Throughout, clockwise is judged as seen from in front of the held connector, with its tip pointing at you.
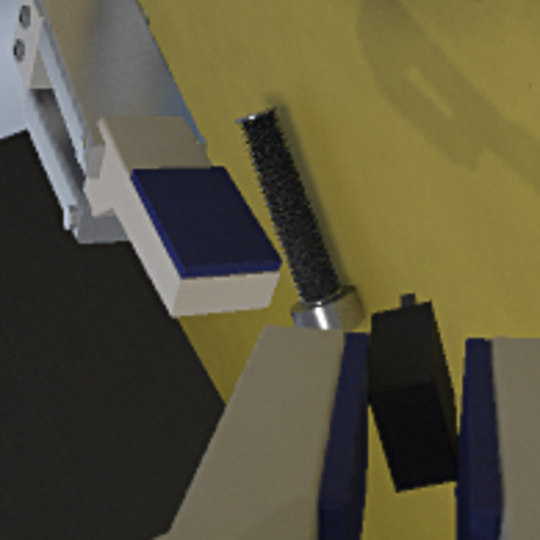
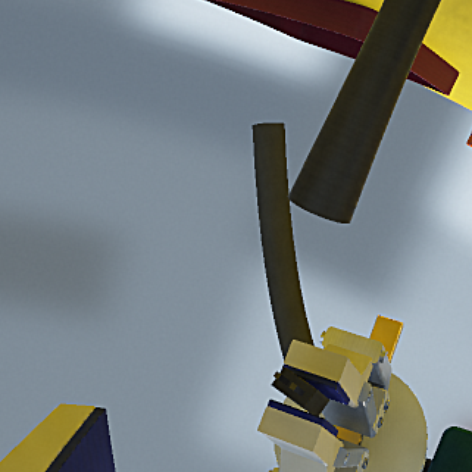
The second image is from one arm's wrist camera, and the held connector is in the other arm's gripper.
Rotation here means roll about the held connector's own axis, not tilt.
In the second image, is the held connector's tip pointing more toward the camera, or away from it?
toward
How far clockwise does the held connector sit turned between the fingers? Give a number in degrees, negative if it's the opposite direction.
+16
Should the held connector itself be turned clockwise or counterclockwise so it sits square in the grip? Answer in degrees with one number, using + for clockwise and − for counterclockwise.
-16
